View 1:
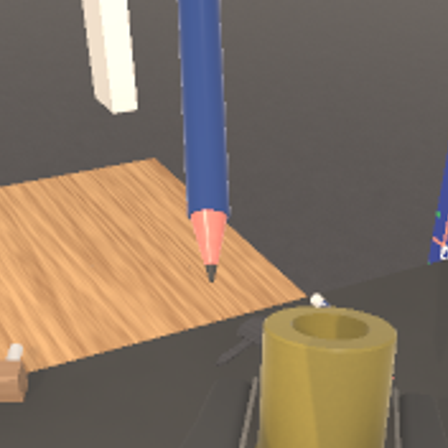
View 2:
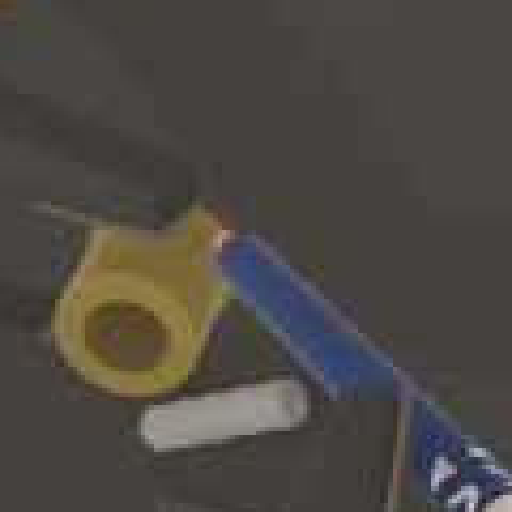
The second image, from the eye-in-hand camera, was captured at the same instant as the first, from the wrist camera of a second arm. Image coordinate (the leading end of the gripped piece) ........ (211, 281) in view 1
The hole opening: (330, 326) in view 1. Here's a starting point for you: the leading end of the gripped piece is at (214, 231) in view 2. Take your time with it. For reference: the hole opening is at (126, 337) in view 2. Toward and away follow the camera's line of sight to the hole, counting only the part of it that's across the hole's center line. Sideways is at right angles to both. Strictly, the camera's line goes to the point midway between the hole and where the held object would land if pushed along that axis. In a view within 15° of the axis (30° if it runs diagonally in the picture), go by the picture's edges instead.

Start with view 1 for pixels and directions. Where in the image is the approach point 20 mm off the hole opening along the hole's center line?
(341, 193)

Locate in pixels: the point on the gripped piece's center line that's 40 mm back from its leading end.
(201, 51)

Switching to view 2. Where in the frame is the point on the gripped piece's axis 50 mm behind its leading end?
(365, 383)

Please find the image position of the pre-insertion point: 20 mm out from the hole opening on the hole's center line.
(88, 413)

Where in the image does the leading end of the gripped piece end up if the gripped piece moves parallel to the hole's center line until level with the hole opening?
(216, 225)

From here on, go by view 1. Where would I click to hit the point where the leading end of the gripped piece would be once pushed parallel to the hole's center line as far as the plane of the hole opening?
(211, 292)

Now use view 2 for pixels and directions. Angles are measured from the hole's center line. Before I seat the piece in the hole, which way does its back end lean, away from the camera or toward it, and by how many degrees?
Toward the camera, by 19 degrees.

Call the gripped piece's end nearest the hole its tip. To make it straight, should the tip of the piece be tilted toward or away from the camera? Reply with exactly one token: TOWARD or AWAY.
TOWARD

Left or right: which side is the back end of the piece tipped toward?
Right

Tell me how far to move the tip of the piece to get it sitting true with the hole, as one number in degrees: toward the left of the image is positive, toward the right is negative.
-24°

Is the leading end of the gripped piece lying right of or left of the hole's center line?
Right

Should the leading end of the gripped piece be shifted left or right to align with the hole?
Left

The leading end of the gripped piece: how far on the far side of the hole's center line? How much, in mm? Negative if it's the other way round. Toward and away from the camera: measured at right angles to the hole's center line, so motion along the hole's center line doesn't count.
-23.5

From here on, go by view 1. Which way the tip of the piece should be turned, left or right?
It should be turned to the left.

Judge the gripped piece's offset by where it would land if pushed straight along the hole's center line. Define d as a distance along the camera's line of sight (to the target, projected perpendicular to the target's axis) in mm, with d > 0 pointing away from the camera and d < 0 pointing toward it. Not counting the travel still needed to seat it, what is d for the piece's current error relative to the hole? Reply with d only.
14.2
